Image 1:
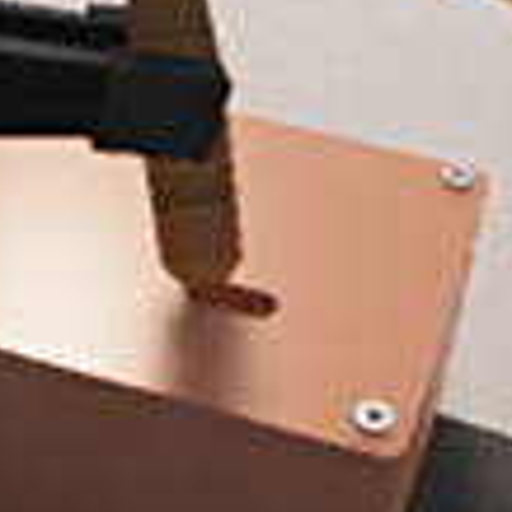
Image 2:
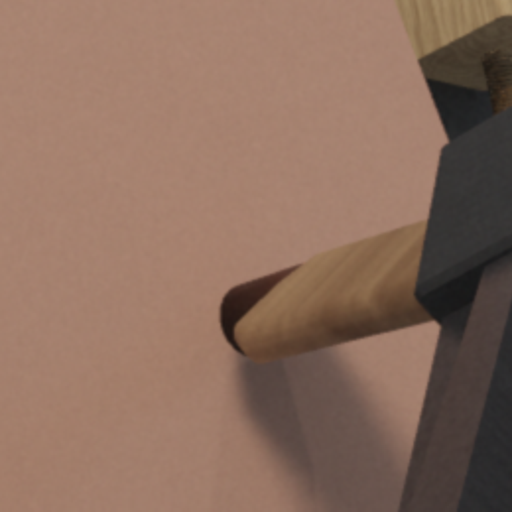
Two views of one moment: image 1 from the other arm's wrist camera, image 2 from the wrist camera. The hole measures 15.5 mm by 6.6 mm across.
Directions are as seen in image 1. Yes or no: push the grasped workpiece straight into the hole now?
No. Tilt the grasped workpiece's back end 7.8° to the right and 2.9° further from the camera, pivoting on its leading end. Turn it 21.6° clockwise, as seen from its back end. Shift the grasped workpiece 4 mm to the right and 1 mm nearer to the camera. Then slide it straight in.
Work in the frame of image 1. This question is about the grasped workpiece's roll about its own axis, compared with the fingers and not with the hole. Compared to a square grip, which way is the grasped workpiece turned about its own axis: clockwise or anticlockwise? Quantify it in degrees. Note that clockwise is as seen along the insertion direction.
clockwise, 12.0°
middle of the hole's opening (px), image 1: (230, 296)
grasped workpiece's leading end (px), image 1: (203, 280)
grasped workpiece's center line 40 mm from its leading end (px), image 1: (175, 66)
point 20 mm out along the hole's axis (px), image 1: (238, 193)
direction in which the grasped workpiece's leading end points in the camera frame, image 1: [0.18, 0.70, 0.69]
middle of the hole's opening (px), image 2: (284, 306)
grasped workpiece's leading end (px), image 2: (265, 313)
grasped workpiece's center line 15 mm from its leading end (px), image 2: (378, 281)
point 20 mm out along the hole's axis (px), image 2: (445, 237)
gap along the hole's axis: 2 mm
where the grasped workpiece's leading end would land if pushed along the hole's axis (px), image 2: (249, 320)
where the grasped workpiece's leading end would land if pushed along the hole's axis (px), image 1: (203, 289)
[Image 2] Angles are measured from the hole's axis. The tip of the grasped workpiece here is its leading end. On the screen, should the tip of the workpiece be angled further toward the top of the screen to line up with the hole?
No
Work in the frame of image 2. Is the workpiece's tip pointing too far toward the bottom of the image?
No
